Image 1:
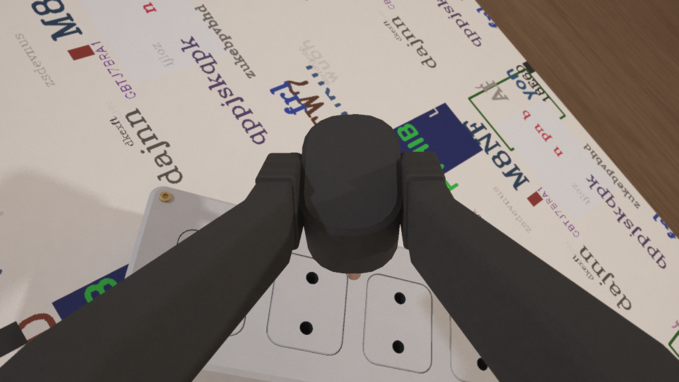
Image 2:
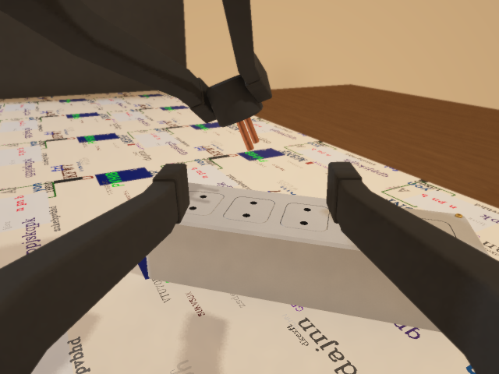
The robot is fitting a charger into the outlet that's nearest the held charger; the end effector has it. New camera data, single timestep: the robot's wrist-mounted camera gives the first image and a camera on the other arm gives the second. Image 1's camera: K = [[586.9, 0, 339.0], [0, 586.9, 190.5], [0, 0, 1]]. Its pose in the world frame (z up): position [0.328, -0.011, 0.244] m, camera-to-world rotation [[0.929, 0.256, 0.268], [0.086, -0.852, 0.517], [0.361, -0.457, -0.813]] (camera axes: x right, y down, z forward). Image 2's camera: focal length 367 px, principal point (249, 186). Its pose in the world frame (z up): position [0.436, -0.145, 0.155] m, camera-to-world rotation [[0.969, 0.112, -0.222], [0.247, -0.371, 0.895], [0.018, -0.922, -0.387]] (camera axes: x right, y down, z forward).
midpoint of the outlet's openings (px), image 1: (309, 302)
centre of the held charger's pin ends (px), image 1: (354, 245)
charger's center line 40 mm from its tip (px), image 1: (350, 173)
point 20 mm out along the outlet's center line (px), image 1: (328, 284)
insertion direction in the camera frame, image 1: [-0.36, 0.46, 0.81]
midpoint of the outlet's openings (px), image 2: (250, 208)
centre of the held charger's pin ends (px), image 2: (253, 146)
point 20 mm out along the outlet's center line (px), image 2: (250, 180)
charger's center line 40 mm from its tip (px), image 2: (229, 84)
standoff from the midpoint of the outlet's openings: 40.8 mm
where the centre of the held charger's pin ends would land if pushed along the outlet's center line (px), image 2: (252, 205)
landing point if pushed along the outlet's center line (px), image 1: (311, 288)
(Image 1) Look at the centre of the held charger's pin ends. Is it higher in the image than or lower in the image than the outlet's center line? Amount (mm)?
higher, 5.5 mm
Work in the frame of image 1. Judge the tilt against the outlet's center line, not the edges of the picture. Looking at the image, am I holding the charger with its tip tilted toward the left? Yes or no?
No
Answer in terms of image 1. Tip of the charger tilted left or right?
Right
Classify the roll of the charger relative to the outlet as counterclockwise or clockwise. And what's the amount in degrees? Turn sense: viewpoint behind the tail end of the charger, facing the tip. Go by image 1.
counterclockwise, 4 deg
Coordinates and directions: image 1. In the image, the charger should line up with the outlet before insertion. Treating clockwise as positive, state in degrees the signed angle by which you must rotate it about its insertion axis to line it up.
+4°
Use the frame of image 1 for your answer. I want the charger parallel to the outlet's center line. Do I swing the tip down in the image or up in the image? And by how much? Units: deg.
up, 3 deg
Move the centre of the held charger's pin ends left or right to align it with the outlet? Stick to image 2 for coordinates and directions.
left
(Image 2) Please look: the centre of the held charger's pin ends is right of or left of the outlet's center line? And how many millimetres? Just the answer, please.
right, 1.5 mm
